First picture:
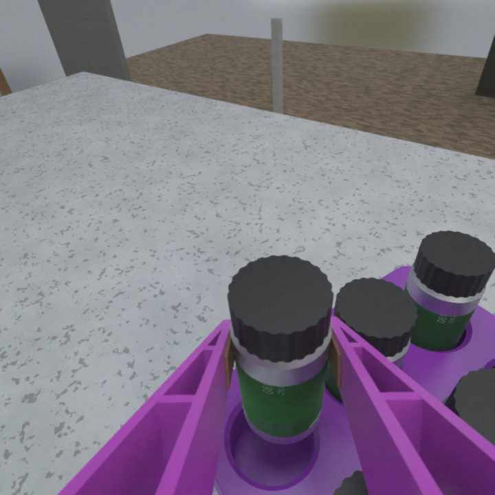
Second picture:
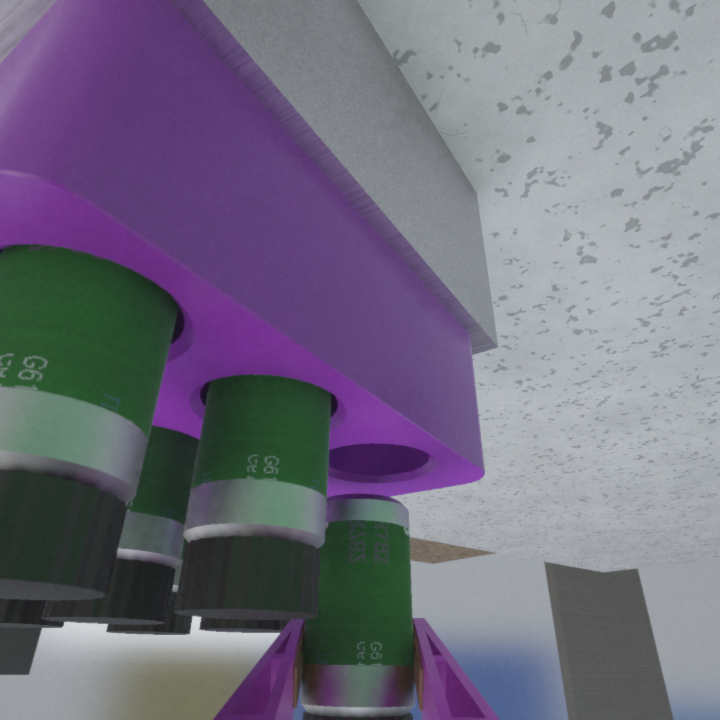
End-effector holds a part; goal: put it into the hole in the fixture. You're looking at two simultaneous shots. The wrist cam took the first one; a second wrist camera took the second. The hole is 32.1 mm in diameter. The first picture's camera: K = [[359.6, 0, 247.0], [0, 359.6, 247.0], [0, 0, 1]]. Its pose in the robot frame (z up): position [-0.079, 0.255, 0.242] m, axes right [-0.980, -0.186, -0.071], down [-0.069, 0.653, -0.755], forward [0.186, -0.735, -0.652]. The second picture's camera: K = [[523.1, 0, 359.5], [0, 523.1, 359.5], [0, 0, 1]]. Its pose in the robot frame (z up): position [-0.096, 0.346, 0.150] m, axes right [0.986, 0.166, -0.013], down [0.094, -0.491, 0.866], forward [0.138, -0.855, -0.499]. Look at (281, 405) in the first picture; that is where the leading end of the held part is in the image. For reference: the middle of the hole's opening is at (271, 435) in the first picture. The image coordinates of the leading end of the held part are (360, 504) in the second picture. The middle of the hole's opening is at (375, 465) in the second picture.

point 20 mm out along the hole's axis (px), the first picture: (269, 410)
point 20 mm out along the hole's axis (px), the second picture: (375, 535)
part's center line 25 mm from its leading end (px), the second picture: (359, 597)
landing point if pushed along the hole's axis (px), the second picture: (360, 472)
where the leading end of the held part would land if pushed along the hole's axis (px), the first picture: (282, 417)
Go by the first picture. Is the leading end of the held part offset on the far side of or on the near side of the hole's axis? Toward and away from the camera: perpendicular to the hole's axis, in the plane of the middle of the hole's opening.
far side
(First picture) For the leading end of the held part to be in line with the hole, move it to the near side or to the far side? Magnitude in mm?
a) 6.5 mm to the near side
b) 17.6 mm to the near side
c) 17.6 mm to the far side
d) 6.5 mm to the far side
a
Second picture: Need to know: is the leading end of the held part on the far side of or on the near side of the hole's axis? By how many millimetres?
6.5 mm to the far side
